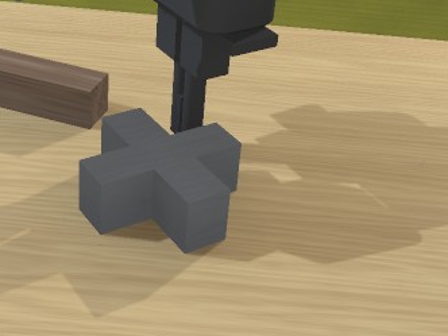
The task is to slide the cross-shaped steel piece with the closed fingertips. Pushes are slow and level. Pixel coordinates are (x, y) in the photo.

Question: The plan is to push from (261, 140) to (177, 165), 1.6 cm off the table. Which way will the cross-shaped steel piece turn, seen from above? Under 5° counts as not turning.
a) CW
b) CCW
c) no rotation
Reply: c
